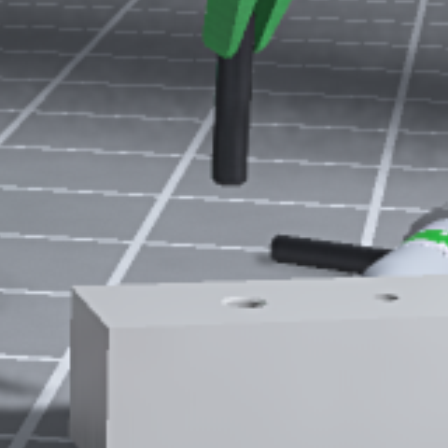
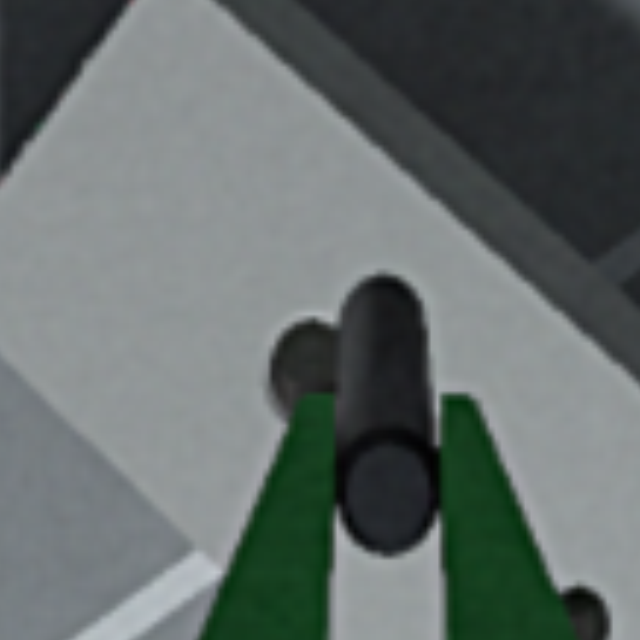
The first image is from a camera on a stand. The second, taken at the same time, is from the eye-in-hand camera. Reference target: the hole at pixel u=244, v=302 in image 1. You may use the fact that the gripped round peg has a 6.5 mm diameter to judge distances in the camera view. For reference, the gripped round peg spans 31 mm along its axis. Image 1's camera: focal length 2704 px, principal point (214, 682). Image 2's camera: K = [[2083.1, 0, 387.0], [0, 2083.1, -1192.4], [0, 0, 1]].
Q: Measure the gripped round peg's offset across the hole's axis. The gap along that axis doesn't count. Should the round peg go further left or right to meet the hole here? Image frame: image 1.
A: right
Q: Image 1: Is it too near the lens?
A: No
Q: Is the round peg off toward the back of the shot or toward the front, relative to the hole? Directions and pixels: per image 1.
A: Toward the back
